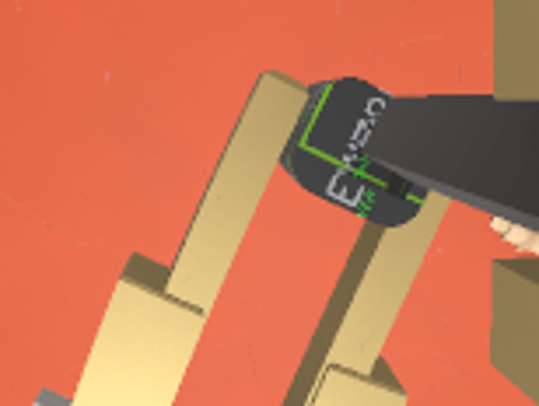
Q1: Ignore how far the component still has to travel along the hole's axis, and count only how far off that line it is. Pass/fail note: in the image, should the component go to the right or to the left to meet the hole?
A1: To the left
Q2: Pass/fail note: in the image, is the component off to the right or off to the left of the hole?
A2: Off to the right
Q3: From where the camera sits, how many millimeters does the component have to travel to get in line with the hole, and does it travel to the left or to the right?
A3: 2 mm, to the left
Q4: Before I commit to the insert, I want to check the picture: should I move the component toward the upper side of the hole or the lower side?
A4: Move it toward the lower side in the picture.
